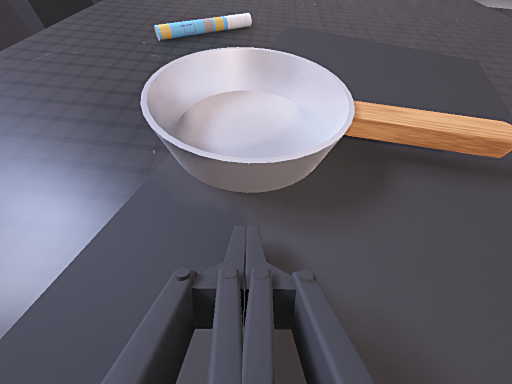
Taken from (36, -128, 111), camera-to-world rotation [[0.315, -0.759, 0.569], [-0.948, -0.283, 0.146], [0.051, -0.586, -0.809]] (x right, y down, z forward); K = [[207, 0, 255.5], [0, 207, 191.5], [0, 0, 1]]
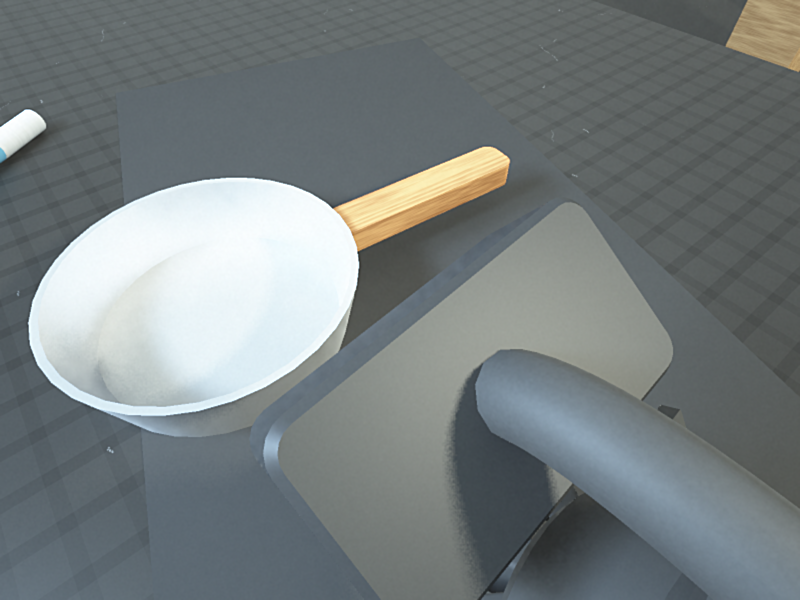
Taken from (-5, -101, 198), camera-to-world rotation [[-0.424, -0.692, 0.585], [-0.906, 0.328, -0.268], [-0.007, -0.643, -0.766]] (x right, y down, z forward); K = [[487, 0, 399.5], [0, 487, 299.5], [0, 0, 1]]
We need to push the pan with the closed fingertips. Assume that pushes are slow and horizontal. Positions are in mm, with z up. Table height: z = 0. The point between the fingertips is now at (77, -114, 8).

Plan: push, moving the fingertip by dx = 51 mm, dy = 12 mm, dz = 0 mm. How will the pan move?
It slides along with almost no turn.

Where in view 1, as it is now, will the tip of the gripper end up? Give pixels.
(254, 168)

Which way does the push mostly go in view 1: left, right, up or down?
up

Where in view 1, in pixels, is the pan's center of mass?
(260, 120)

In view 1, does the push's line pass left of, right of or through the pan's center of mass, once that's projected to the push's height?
Through it
